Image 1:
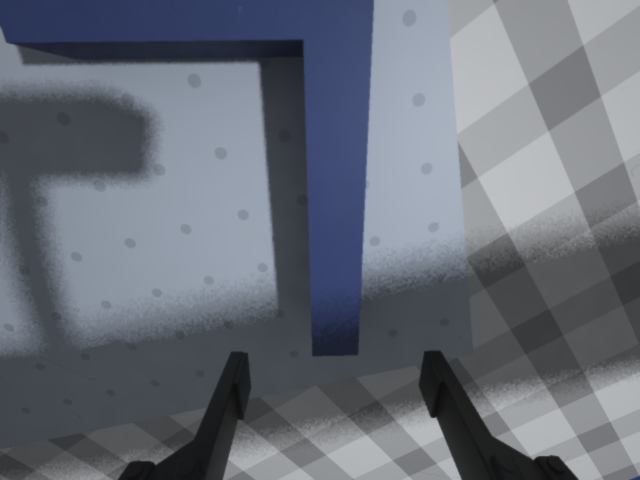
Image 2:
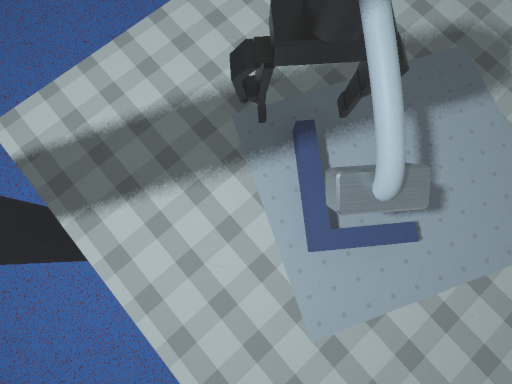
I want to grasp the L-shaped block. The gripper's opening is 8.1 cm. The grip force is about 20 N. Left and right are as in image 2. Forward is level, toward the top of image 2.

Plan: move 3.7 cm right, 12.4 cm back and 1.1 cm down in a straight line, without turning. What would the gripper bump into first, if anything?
The L-shaped block
